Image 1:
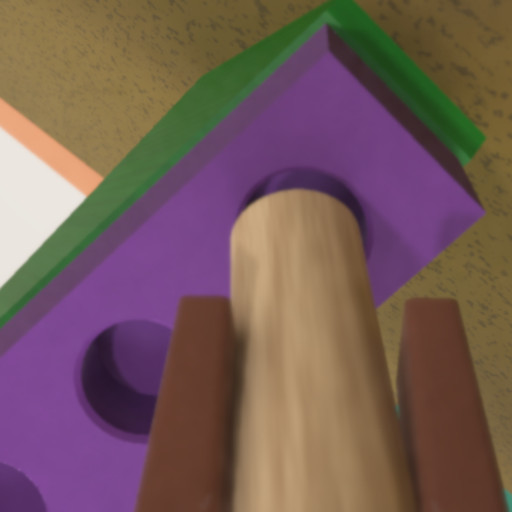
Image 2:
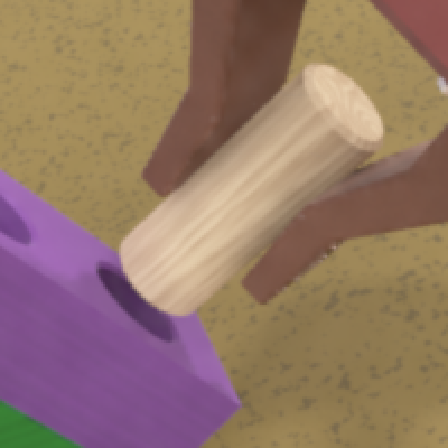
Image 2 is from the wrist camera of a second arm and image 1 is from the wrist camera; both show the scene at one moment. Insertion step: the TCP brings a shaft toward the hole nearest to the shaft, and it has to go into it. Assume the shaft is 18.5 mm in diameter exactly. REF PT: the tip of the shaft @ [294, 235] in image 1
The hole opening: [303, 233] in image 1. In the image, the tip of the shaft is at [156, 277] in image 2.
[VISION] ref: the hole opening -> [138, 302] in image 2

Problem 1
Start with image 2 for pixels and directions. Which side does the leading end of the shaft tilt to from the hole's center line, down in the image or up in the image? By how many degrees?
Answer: 2.1° up

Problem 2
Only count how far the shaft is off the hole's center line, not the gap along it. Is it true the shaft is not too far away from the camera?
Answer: No

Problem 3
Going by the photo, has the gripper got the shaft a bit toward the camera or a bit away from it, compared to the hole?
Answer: A bit away from the camera, 2.2 mm.

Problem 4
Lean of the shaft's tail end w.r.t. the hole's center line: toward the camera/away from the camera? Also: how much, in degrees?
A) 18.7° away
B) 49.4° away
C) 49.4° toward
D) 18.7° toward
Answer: D

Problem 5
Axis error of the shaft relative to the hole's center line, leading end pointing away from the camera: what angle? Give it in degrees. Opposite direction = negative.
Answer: 18.7

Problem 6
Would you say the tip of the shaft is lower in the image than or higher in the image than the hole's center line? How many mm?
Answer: 0.8 mm higher

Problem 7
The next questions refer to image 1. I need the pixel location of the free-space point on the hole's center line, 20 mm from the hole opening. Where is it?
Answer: [301, 301]

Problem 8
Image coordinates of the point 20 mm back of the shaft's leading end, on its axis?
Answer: [307, 350]

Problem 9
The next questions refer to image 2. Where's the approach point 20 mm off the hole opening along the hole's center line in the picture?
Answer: [213, 227]

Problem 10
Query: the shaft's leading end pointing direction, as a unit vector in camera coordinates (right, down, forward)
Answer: [-0.69, 0.55, 0.47]

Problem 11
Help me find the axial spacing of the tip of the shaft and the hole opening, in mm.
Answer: 5.2

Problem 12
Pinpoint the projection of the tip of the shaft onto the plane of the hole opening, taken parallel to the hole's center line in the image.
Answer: [137, 296]

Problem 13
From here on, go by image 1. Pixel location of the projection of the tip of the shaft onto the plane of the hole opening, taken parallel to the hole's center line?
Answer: [295, 220]
